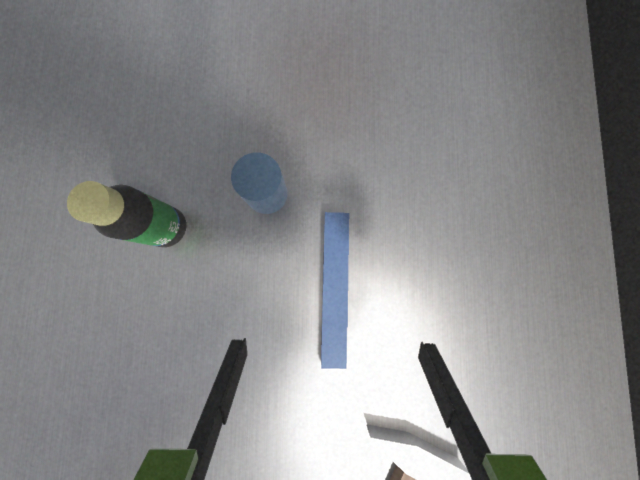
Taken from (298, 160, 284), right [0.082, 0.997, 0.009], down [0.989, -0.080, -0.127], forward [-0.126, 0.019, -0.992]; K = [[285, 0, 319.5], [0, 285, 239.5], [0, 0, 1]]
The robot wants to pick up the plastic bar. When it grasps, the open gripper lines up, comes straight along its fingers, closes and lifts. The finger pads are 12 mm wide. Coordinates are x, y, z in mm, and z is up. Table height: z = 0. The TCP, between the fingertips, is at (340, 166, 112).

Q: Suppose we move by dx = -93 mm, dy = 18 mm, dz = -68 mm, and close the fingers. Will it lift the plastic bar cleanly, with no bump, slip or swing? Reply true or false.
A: false
